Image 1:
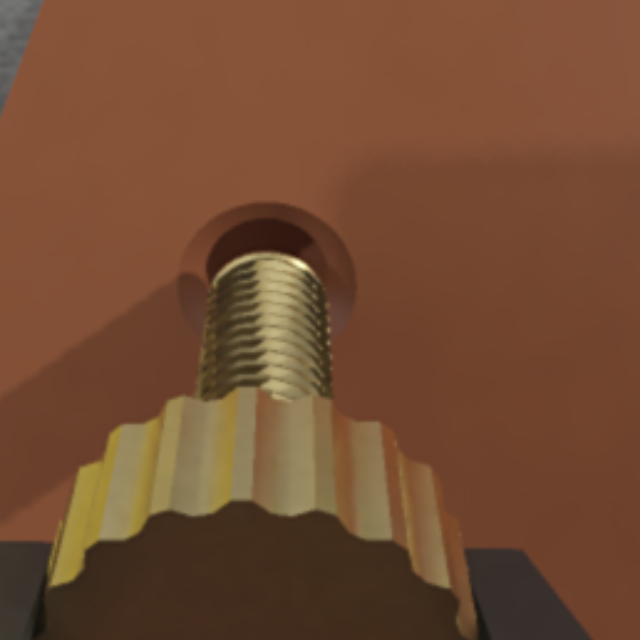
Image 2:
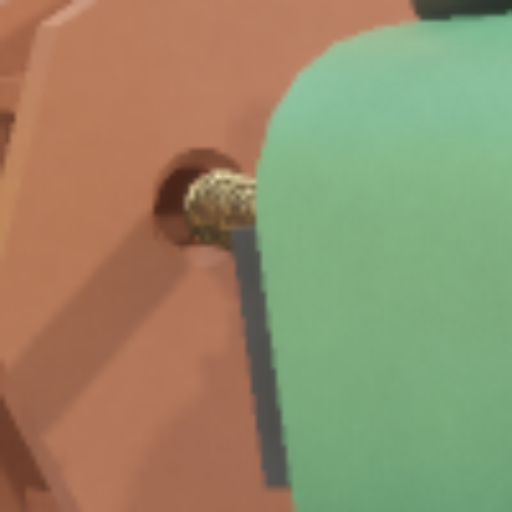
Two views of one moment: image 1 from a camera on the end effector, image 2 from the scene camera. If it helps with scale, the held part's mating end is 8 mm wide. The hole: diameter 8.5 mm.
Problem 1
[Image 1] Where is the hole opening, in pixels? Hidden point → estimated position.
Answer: x=266, y=286
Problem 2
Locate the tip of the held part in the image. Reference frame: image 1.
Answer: x=267, y=301
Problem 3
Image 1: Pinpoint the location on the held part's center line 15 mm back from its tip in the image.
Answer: x=261, y=449
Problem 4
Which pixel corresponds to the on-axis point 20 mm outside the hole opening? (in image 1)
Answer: x=268, y=442
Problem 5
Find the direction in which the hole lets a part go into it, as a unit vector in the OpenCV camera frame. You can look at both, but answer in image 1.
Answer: [0.06, -0.26, 0.96]
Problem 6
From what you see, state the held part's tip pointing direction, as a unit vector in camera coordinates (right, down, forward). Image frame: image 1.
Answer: [0.08, -0.39, 0.92]
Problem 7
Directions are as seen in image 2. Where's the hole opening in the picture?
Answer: x=200, y=207
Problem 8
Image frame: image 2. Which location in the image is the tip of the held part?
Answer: x=215, y=207
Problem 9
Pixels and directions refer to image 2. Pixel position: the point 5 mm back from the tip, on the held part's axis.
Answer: x=243, y=216
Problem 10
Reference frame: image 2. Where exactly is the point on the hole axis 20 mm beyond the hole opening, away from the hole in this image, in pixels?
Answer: x=315, y=215
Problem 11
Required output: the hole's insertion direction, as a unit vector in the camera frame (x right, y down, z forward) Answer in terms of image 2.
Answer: [-0.74, -0.03, 0.67]
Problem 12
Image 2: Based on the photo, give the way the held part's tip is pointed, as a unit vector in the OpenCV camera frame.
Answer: [-0.73, -0.16, 0.67]
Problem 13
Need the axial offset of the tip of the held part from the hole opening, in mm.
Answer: 2.6
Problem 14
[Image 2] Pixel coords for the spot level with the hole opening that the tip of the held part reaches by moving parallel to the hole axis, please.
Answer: x=201, y=206
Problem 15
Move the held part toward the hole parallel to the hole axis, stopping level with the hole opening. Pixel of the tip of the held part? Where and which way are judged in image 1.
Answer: x=267, y=285
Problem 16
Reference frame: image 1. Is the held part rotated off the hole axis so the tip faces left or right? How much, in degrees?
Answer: 1° right
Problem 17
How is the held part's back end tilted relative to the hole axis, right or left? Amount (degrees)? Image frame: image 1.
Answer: 1° left
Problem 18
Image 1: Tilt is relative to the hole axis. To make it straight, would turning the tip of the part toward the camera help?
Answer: No
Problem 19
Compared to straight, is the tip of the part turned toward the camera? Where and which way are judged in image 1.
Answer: Yes
